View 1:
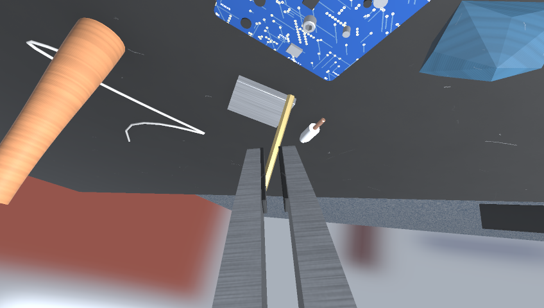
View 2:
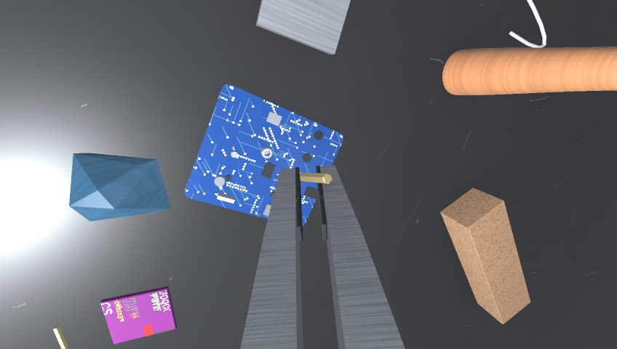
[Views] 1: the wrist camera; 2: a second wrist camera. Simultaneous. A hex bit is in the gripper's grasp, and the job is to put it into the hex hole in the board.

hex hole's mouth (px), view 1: x=308, y=27
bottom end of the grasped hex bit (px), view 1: x=291, y=95
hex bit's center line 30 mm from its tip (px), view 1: x=272, y=157
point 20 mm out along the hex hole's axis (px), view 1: x=302, y=54
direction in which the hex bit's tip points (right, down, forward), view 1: [0.29, -0.95, 0.13]
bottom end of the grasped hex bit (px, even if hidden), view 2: x=285, y=175
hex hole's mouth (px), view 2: x=267, y=153
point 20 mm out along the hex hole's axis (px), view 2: x=273, y=161
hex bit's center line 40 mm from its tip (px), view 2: x=317, y=177
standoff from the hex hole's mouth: 46.9 mm
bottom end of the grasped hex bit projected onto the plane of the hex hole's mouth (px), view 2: x=268, y=153
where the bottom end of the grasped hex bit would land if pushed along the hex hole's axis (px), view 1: x=307, y=27
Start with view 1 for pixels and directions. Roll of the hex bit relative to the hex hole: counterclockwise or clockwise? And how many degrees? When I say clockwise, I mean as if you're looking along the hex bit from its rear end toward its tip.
Hard to tell from this view: probably between 21° clockwise and 17° counterclockwise. A closer look or another angle would help.
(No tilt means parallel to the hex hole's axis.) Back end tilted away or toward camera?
away
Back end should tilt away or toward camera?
toward
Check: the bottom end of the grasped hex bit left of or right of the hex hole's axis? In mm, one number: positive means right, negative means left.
-0.8
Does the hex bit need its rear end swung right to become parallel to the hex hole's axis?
yes
